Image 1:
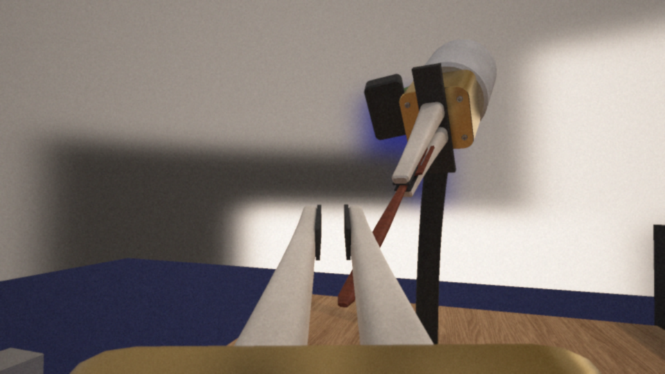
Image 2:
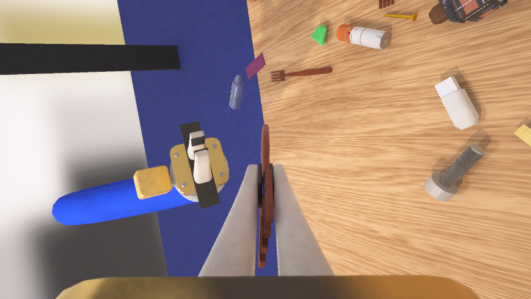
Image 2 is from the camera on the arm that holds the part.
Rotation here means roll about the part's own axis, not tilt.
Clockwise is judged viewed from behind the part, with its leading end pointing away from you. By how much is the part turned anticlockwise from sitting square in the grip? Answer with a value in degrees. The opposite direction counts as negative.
-9

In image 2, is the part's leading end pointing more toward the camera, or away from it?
Away
